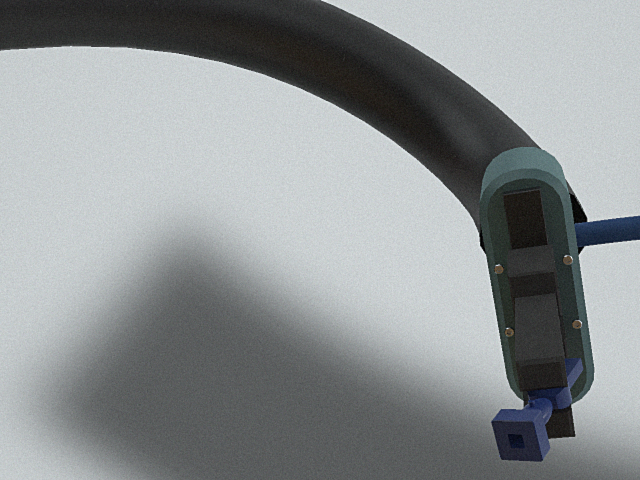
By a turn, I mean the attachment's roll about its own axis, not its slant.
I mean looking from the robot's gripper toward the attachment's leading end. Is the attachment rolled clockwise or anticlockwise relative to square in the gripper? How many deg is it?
4 deg clockwise

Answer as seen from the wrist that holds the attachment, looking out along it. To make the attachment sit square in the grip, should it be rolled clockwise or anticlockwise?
anticlockwise

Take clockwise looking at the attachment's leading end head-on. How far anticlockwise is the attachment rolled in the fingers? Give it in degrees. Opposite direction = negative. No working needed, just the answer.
+4

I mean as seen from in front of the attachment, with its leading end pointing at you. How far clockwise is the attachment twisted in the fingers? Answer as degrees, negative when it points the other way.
-4
